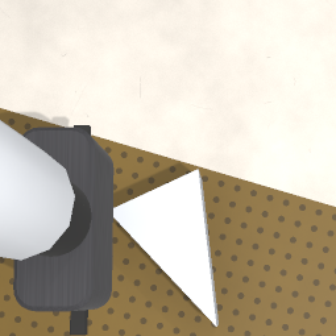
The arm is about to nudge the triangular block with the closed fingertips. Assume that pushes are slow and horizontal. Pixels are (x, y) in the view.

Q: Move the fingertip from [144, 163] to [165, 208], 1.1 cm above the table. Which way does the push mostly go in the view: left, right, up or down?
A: down

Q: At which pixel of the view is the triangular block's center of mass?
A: [177, 237]

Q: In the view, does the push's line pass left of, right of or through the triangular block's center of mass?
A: Through it

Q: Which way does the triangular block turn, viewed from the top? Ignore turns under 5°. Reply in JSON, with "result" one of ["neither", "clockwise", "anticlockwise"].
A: {"result": "neither"}
